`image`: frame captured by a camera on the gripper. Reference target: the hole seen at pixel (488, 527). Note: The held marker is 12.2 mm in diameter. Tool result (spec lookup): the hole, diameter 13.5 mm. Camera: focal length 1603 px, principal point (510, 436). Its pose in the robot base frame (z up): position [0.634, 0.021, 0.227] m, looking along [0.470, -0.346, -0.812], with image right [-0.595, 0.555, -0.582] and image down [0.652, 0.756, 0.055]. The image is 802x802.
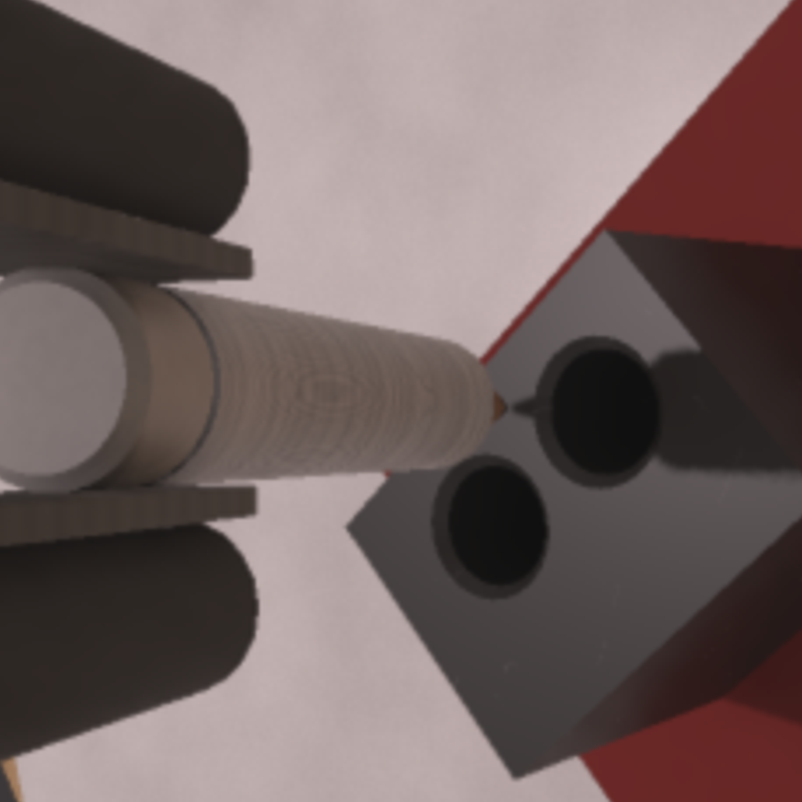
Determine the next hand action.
Tilt the held marker's tail end 21 degrees further from the camera, pivoting on its leading end. Move the held marker 12.8 mm toward the bottom of the picture and 4.9 mm further from the camera. Then guide it straight in.

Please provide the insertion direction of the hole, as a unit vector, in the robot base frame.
[0.00, 0.00, -1.00]

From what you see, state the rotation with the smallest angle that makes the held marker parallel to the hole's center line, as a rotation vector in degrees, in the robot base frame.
[11, 18, 0]

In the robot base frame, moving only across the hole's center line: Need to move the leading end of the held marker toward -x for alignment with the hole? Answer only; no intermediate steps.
No

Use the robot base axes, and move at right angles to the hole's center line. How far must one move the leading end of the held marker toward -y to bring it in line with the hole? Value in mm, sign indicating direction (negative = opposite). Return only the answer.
-7.8

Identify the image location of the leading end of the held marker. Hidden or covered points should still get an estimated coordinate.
(502, 407)

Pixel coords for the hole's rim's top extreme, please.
(481, 466)

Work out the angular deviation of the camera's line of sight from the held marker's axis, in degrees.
15

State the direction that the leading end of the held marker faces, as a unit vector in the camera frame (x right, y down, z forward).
[0.26, 0.00, 0.97]

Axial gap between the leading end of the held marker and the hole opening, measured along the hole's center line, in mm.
1.4 mm

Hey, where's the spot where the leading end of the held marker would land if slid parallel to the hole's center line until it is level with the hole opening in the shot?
(510, 407)

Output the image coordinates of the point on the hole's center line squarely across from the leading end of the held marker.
(481, 528)
